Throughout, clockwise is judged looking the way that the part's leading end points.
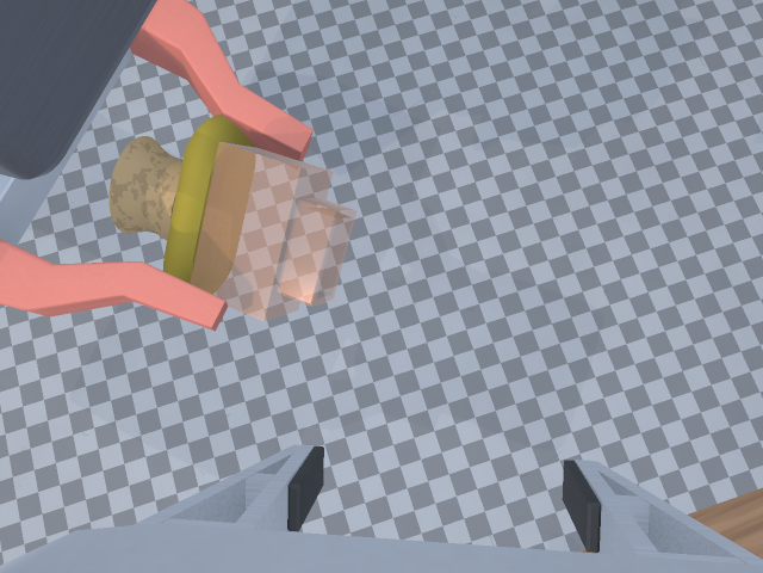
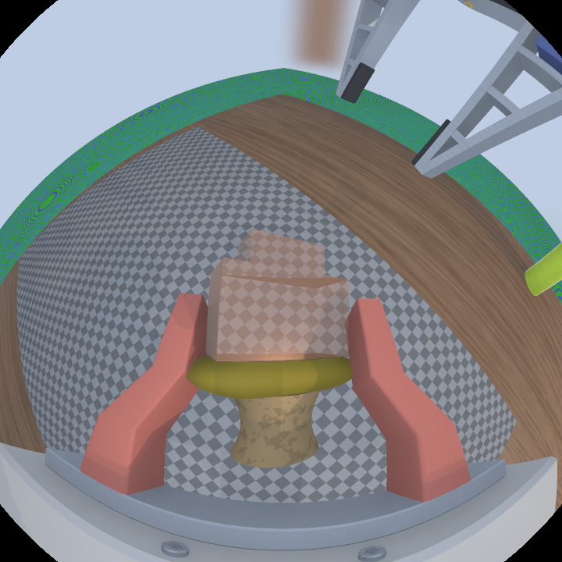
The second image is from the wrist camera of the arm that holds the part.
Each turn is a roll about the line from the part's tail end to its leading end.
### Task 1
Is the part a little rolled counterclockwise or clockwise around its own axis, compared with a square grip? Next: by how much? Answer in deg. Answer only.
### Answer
27.0° clockwise
